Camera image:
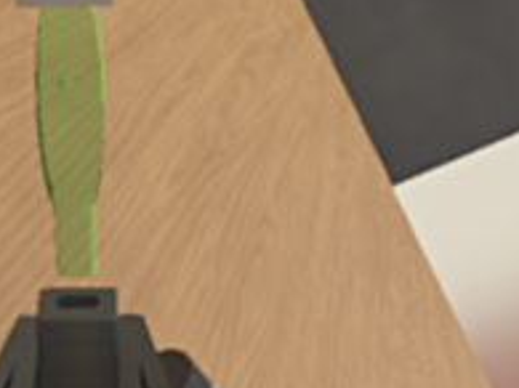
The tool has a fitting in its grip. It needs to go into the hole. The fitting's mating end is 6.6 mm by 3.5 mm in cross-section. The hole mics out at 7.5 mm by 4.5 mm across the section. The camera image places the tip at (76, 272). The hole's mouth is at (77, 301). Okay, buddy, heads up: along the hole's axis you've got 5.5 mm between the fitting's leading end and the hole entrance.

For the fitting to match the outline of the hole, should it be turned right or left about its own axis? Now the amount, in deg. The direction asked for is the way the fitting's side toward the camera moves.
Unclear from this view: probably between 15.0 deg left and 16.0 deg right. I'd look again from closer, or from another side.

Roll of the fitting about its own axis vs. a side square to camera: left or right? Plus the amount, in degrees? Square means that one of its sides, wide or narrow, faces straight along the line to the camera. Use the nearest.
Unclear from this view: somewhere between 17.0 deg left and 14.0 deg right. A closer look or another angle would help.

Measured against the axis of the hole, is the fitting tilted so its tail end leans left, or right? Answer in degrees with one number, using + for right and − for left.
0.0

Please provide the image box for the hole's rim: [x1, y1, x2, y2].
[55, 294, 100, 308]

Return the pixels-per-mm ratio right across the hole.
6.0

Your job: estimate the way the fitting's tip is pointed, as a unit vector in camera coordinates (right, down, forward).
[0.01, 0.89, 0.45]

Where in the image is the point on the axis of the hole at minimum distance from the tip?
(76, 272)

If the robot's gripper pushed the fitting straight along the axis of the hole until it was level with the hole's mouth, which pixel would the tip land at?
(77, 301)

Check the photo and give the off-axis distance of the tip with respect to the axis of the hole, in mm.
0.0
